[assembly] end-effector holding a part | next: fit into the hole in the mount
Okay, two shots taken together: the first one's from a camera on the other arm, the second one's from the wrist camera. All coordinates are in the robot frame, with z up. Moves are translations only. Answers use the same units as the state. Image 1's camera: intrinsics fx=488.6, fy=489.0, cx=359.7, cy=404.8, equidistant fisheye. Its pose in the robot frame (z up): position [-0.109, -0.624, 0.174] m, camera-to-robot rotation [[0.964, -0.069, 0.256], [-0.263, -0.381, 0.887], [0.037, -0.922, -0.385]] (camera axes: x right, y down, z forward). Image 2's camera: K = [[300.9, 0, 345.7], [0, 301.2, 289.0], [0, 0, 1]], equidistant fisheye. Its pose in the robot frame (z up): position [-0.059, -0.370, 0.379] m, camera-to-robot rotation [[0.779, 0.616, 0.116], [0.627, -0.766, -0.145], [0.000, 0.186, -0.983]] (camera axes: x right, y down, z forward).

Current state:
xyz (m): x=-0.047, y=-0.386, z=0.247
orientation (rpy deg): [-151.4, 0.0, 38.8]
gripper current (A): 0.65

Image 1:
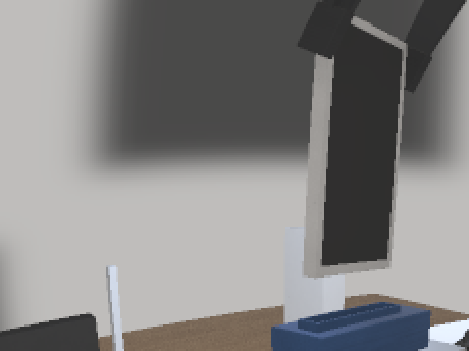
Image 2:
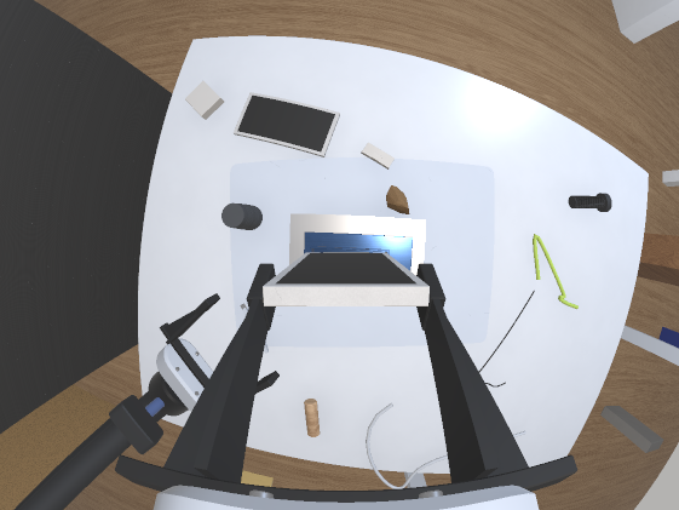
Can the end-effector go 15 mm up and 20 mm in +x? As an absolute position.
x=-0.027, y=-0.386, z=0.262
